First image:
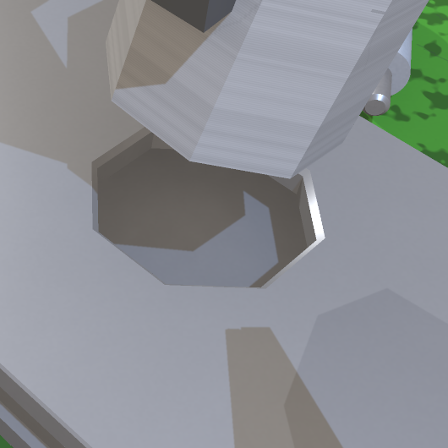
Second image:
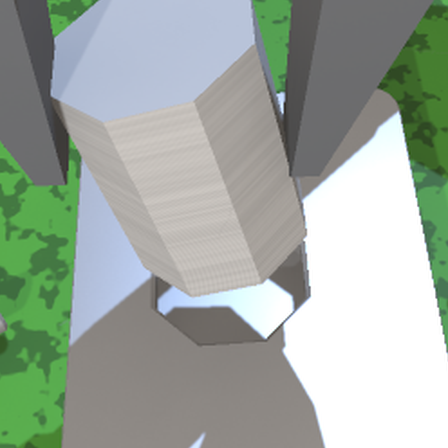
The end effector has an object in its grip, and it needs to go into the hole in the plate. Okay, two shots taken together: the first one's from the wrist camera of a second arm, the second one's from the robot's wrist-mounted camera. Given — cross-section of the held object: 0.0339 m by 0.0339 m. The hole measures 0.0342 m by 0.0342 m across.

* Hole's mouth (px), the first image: [204, 198]
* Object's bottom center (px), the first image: [222, 91]
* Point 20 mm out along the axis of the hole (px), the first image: [228, 100]
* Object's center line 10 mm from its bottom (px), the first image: [249, 31]
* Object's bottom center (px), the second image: [223, 225]
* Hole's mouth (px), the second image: [229, 274]
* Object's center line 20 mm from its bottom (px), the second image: [195, 157]
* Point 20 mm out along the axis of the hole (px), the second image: [222, 222]
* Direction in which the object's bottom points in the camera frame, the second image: [0.24, 0.55, 0.80]
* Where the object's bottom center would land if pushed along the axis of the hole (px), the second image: [229, 278]
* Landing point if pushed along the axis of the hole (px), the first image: [198, 194]

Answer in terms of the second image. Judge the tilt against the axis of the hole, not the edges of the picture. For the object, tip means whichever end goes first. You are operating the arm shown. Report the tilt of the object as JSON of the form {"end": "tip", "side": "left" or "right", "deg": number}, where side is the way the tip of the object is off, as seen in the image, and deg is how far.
{"end": "tip", "side": "right", "deg": 10}

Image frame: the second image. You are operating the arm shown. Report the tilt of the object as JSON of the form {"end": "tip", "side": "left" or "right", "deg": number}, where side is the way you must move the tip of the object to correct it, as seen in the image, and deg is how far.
{"end": "tip", "side": "left", "deg": 10}

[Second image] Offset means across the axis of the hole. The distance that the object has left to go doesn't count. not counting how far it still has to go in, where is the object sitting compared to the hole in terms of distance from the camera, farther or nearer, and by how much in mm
nearer, 1 mm

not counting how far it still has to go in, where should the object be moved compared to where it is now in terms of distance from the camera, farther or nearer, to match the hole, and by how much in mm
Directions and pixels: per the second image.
farther, 1 mm

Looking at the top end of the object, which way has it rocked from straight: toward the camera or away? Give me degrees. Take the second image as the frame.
Away from the camera, 6°
